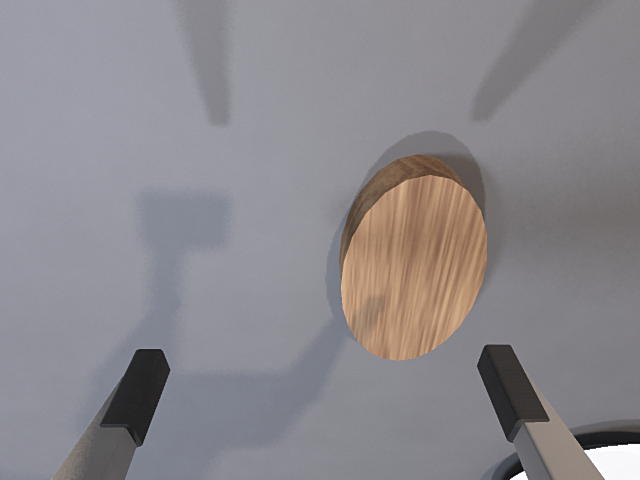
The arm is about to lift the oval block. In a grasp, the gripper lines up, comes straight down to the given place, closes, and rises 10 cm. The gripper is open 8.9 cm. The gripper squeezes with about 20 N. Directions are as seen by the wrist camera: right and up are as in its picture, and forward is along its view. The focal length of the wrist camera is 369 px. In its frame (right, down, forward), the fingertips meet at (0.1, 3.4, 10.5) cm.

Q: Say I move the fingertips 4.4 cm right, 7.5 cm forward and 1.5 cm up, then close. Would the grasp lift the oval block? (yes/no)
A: yes

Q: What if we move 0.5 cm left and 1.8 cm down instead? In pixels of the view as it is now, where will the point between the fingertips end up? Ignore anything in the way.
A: (305, 421)

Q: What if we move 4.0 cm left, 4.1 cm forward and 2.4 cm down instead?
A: (221, 385)

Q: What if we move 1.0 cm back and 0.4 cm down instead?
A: (323, 383)

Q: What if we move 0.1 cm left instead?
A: (320, 357)

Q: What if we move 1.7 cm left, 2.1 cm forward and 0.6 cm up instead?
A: (273, 321)

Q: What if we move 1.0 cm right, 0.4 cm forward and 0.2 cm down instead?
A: (356, 359)

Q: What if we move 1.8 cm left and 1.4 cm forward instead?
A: (267, 344)

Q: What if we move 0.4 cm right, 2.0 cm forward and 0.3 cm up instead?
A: (333, 328)
